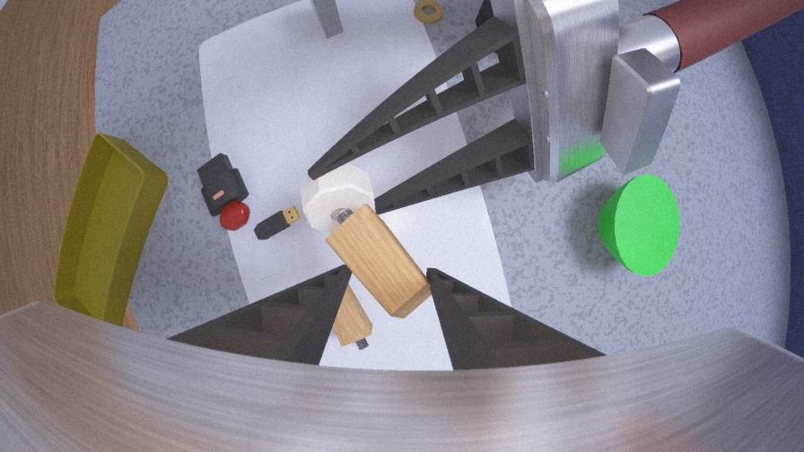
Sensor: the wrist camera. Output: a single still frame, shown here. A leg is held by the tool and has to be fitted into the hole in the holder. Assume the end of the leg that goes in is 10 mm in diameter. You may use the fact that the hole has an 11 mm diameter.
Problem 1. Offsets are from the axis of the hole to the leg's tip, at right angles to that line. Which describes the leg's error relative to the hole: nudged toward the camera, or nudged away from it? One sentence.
It's nudged toward the camera.
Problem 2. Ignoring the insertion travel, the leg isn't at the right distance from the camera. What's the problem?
It's too close to the camera.
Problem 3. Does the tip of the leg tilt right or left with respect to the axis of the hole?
left
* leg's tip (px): [343, 214]
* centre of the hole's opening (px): [340, 214]
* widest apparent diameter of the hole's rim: 20 px
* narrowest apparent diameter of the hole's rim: 13 px
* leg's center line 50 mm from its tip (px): [399, 283]
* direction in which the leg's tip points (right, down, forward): [-0.60, -0.67, 0.44]
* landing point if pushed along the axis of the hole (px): [343, 212]
